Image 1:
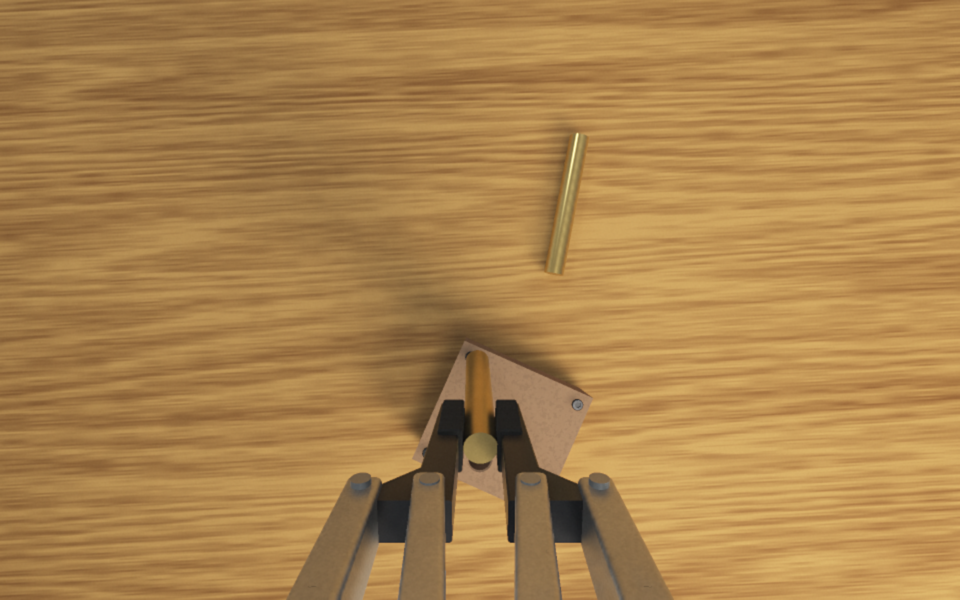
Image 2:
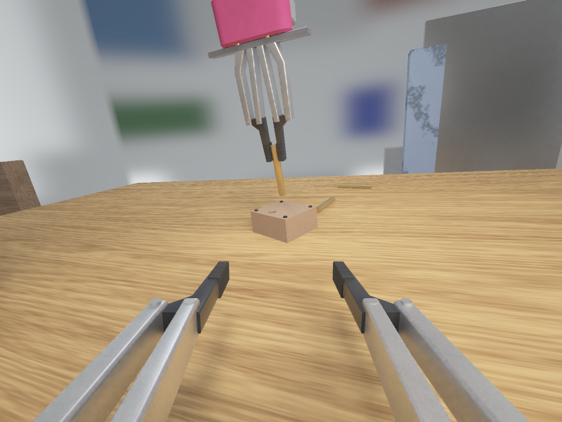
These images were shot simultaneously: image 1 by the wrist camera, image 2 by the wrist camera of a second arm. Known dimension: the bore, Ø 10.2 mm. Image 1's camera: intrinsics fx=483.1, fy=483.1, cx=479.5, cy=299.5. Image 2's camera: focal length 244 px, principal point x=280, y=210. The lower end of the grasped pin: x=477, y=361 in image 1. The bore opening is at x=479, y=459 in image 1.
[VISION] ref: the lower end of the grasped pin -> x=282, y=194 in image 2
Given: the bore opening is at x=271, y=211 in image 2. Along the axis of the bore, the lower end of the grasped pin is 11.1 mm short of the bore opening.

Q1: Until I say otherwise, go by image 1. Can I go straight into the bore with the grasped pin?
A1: No. Swing the grasped pin's back end 15° up in the image, pivoting on its leading end. Move the grasped pin 1.0 mm right and 44.9 mm down in the image. Then slide it straight in.
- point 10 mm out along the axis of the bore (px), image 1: x=479, y=466
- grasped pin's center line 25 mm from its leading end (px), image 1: x=478, y=384
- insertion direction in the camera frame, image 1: [0.00, 0.02, 1.00]
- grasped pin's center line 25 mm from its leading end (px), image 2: x=279, y=178
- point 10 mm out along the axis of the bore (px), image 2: x=270, y=204
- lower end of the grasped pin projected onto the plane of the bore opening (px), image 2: x=283, y=202
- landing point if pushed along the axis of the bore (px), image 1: x=477, y=358

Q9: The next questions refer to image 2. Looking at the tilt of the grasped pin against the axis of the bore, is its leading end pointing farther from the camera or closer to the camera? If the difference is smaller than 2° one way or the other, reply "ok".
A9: farther

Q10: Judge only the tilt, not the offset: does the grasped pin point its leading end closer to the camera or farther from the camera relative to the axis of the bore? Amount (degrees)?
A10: 14° farther

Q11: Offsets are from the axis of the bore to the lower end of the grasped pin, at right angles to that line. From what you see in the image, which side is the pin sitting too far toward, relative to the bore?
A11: The right

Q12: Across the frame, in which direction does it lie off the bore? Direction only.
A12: right
